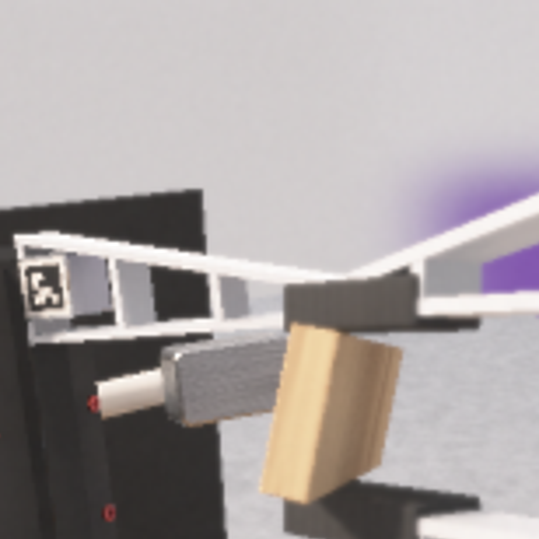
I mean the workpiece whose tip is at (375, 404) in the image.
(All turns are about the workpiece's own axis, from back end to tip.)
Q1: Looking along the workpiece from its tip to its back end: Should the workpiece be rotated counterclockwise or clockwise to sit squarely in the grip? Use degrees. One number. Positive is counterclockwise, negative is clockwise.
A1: -11
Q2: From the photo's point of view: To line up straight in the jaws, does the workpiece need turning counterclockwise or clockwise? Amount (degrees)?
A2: Counterclockwise, 11°
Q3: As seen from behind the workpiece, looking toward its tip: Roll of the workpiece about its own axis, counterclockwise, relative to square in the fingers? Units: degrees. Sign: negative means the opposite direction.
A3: -11
